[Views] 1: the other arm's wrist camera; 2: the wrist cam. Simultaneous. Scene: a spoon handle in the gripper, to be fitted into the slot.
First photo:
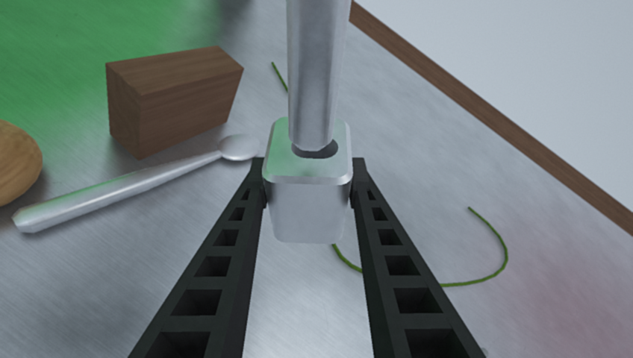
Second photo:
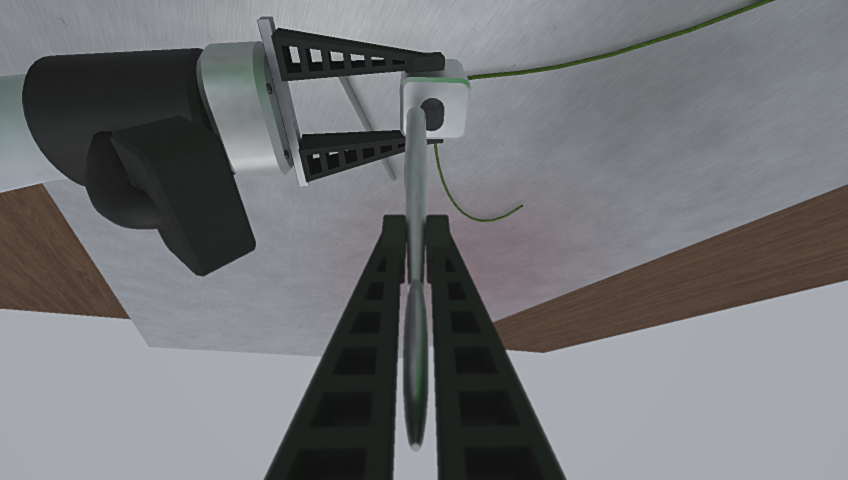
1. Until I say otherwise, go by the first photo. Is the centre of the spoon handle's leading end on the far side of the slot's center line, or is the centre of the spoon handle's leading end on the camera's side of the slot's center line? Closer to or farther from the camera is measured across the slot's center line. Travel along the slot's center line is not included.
camera's side
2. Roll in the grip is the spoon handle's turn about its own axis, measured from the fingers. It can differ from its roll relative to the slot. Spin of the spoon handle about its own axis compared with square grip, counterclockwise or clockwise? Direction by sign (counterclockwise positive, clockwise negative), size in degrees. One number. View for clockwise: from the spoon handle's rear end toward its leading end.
0
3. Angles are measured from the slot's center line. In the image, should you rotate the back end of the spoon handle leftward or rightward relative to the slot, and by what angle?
Leftward, 3°
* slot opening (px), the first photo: (314, 146)
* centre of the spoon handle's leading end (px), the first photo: (310, 145)
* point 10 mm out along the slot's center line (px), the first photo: (314, 125)
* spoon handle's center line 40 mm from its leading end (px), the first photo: (317, 17)
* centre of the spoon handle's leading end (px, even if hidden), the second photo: (416, 117)
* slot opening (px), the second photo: (432, 115)
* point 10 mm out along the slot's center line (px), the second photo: (432, 121)
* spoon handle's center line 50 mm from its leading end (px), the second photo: (416, 165)
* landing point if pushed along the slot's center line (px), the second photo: (416, 112)
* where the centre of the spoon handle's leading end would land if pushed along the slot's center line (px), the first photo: (310, 162)
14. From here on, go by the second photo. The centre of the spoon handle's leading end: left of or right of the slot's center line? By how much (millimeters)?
left, 8.5 mm
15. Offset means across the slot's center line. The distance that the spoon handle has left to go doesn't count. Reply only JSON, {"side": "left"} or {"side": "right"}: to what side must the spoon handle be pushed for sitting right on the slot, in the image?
{"side": "right"}
